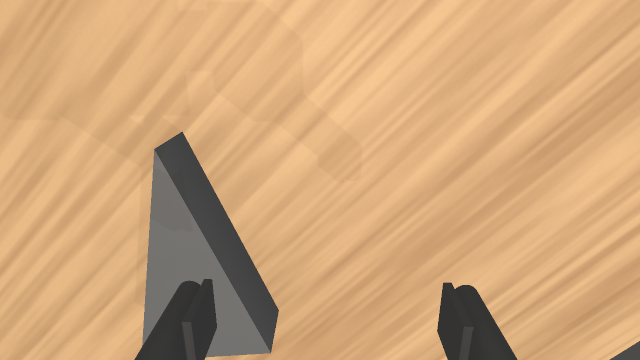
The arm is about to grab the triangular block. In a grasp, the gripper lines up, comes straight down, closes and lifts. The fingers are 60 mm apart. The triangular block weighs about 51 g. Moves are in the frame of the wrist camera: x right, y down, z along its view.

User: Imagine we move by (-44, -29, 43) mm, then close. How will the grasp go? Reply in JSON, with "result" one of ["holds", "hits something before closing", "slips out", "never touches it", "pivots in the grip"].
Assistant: {"result": "holds"}

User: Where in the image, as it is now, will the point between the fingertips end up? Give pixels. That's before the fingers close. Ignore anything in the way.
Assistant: (208, 192)

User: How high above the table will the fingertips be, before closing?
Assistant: 9 mm

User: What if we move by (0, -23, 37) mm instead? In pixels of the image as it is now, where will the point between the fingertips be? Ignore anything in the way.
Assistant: (325, 207)

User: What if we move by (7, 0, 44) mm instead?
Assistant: (342, 268)

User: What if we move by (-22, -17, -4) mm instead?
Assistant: (242, 244)

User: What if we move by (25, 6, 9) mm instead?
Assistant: (411, 314)
